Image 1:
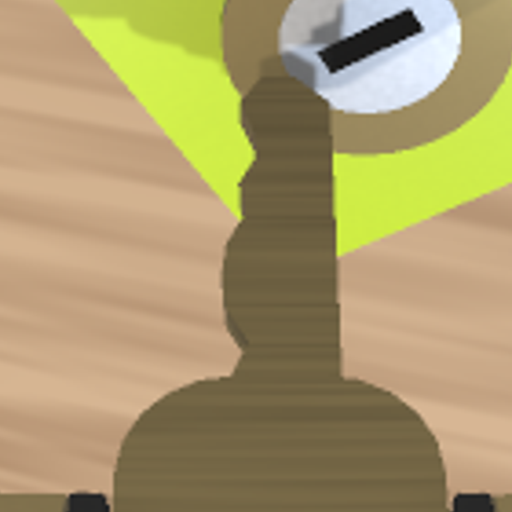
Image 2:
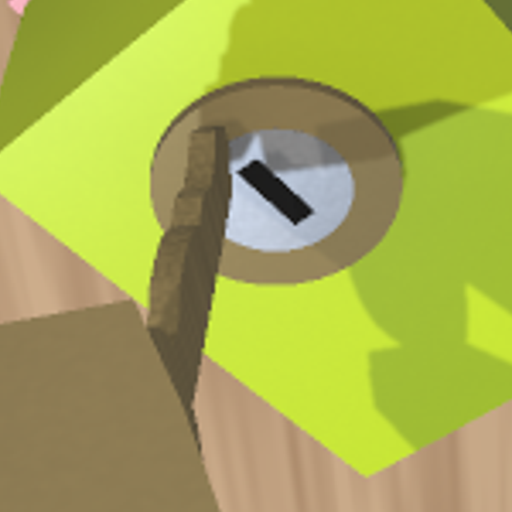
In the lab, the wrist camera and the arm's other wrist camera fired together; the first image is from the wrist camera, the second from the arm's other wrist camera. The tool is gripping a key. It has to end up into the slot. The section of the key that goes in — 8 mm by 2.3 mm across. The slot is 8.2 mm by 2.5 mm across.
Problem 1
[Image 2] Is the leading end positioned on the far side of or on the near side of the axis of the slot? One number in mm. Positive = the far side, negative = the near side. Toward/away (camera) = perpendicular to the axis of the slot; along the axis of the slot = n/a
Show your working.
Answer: Image 2: leading end at [214, 138], slot at [276, 192]
Image 1: leading end at [277, 86], slot at [370, 40]
Let g be the gap along the axis, d the offset away from image 2's camera, and s the offset to the right in image 2
s ≈ -5.5 mm
In image 2 it looks -4.8 mm out along the axis: 0.62 g + 0.78 d + 0.03 s = -4.8
In image 1 it looks -7.5 mm across the axis (right is positive): 0.95 d + 0.31 s = -7.5
Solving: g = 0.2 mm, d = -6.1 mm
Final answer: -6.1

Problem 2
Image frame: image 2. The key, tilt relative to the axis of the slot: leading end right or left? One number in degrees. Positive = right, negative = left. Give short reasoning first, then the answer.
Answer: Leading end at [214, 138]
20 mm back along its center line: [180, 299]
If it were straight, that would be at [207, 295]
The difference has a component of 27.3 px left
At about 13.43 px/mm, that's 27.3 / 13.43 = 2.0 mm
Its tail end leans asin(2.0 / 20) = 6° that way, so its leading end points right
Final answer: 6

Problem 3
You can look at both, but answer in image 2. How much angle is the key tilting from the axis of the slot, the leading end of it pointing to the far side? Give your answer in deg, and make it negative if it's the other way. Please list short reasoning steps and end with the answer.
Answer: If it were straight, the key would be seen about 36° from end-on
It's seen about 38° from end-on
Its tail end leans 38 - 36 = 2° to the far side, so its leading end points to the near side
Final answer: -2

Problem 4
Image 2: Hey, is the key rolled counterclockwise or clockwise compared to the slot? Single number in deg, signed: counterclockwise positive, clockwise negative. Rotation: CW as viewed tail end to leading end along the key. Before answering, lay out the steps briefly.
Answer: Across its leading end, its midline runs from [201, 139] to [227, 137]
Matched to the slot, that would run from [205, 144] to [224, 131]
So it's rolled about 31° clockwise
Final answer: -31
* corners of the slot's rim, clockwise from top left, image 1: [315, 51], [409, 6], [424, 30], [331, 74]
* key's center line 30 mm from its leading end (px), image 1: [279, 409]
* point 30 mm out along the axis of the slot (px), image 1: [396, 329]
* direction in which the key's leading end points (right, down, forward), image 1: [-0.01, -0.75, 0.66]
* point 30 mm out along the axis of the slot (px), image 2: [280, 450]
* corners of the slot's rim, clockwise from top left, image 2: [235, 172], [256, 157], [315, 211], [295, 225]
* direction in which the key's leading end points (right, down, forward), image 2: [0.17, -0.64, 0.75]
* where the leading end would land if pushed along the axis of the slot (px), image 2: [214, 136]
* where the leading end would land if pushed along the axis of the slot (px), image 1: [277, 84]

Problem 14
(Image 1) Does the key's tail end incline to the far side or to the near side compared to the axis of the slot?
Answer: far side

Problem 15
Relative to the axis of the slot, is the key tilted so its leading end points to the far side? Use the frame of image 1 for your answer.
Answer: no
